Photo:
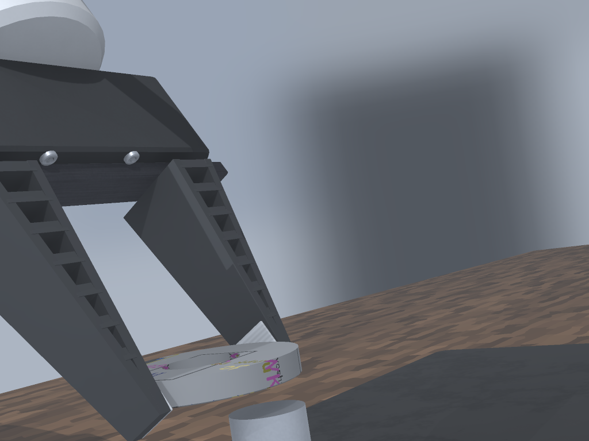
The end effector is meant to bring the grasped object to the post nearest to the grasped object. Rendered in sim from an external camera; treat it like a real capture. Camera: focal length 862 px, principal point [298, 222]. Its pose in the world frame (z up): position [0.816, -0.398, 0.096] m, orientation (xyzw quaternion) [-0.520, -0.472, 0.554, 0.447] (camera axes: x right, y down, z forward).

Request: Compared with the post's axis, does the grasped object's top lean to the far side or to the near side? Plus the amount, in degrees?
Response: 0°
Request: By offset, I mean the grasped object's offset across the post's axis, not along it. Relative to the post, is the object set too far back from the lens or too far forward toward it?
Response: Too far back from the lens, 9 mm.
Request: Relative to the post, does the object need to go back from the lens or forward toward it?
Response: Forward toward the lens, 9 mm.
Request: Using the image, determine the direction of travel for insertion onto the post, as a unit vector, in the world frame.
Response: [0.00, 0.00, -1.00]
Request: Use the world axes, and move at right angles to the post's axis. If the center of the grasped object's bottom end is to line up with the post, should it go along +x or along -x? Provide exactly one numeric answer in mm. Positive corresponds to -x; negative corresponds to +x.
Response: -6
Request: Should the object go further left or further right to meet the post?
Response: right
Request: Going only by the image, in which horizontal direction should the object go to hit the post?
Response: Rightward
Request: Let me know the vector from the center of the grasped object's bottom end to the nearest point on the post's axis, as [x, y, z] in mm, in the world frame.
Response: [6.5, 16.9, 0.0]
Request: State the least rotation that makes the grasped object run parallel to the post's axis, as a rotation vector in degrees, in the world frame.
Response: [0, 0, 0]
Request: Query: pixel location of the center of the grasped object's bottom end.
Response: [204, 385]
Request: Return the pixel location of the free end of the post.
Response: [266, 409]
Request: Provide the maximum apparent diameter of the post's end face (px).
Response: 77 px
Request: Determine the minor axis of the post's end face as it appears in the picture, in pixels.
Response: 15 px
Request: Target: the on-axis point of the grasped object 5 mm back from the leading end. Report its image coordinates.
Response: [202, 368]
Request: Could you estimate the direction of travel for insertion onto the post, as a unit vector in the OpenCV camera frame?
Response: [0.15, 0.99, -0.01]
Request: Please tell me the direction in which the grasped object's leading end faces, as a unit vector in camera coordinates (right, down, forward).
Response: [0.15, 0.99, -0.01]
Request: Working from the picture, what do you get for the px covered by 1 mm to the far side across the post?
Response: 0.7
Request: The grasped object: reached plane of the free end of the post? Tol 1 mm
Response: no
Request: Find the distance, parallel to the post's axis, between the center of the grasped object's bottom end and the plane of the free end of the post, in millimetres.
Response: 8 mm
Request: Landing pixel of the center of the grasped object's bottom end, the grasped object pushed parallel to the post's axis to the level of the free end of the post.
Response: [209, 413]
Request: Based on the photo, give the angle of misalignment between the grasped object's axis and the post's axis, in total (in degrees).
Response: 0°
